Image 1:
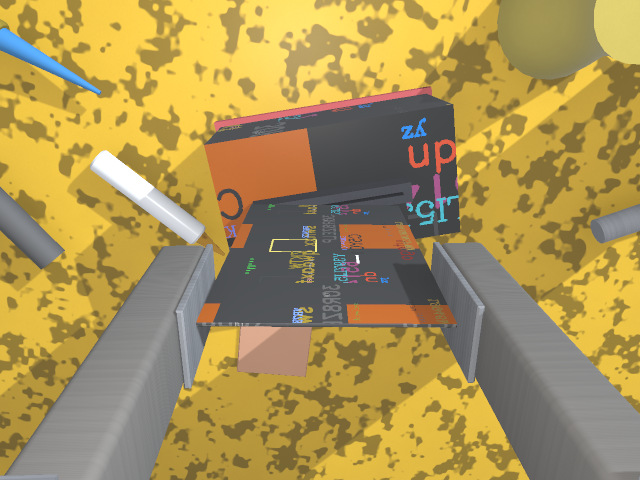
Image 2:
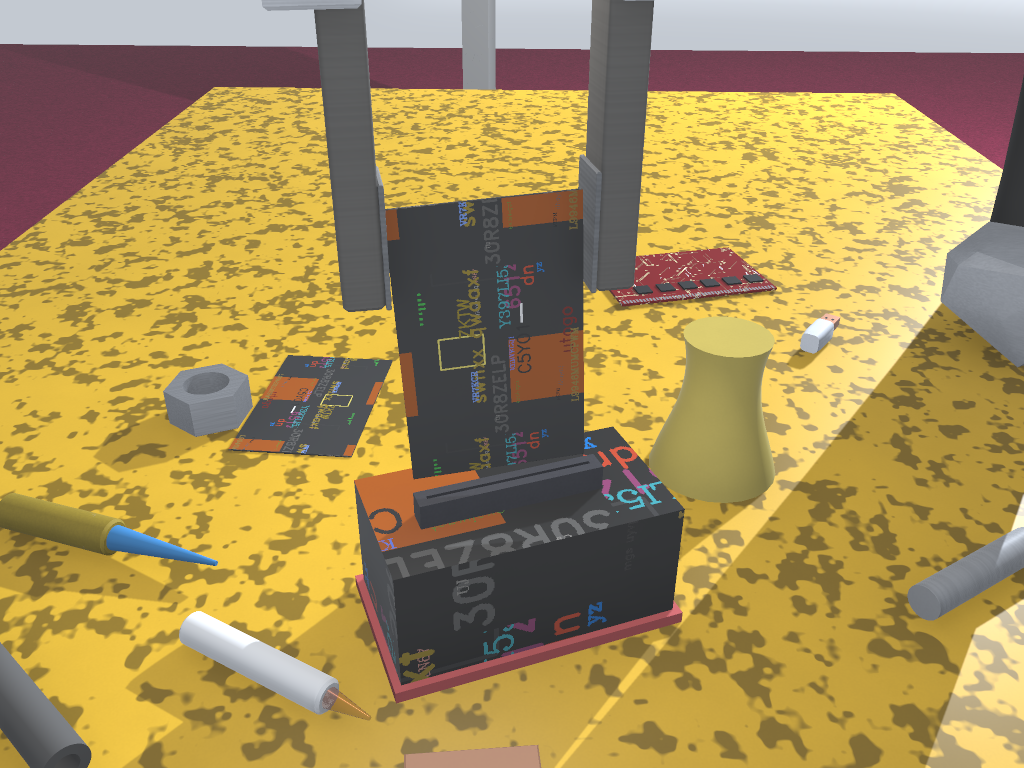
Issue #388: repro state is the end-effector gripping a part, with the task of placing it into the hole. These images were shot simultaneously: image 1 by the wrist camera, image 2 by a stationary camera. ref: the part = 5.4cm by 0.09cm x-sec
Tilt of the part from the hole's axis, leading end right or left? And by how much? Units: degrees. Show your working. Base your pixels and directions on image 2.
Leading end at (499, 465)
50 mm back along its center line: (491, 320)
If it were straight, that would be at (499, 321)
The difference has a component of 8.1 px left
At about 3.52 px/mm, that's 8.1 / 3.52 = 2.3 mm
Its rear end leans asin(2.3 / 50) = 3° that way, so its leading end points right
Final answer: Right, 3°
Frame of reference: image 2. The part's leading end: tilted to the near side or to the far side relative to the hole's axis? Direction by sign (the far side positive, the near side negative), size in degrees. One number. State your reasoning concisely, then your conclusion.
Leading end at (499, 465)
50 mm back along its center line: (491, 320)
If it were straight, that would be at (499, 321)
The difference has a component of 0.6 px to the far side
At about 1.56 px/mm, that's 0.6 / 1.56 = 0.4 mm
Its rear end leans asin(0.4 / 50) = 0° that way
Final answer: 0
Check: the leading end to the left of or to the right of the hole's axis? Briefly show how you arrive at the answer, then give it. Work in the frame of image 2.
Leading end at (499, 465), hole at (510, 479)
Gap along the axis ≈ 4.8 mm
Pushed straight in, it lands at (499, 478)
Its miss has a component of 10.5 px left
Scale that way ≈ 3.19 px/mm
Offset = 10.5 / 3.19 = 3.3 mm
Final answer: Left
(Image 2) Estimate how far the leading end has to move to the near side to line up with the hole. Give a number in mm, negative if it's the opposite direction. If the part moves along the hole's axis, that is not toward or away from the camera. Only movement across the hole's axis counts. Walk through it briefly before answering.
Image 2: leading end at (499, 465), hole at (510, 479)
Image 1: leading end at (324, 205), hole at (332, 204)
Let g be the gap along the axis, d the offset away from image 2's camera, and s the offset to the right in image 2
s ≈ -3.3 mm
In image 2 it looks 4.2 mm out along the axis: 0.81 g + 0.59 d = 4.2
In image 1 it looks -0.1 mm out along the axis: 0.31 g - 0.88 d + 0.37 s = -0.1
Solving: g = 4.9 mm, d = 0.4 mm
Final answer: 0.4
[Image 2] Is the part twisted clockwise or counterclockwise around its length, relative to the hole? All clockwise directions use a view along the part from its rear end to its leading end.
Clockwise
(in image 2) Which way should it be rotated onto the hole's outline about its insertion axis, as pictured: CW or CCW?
CCW
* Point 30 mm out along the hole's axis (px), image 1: (338, 232)
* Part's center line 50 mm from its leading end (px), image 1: (325, 258)
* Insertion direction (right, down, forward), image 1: [-0.04, -0.37, 0.93]
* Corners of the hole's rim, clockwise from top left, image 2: (429, 495), (585, 461), (587, 463), (430, 498)
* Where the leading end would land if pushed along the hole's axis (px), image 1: (324, 202)
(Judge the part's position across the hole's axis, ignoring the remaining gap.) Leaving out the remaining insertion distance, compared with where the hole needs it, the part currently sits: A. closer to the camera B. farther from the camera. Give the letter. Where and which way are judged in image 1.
A
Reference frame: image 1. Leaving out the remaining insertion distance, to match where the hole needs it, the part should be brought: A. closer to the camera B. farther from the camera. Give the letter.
B
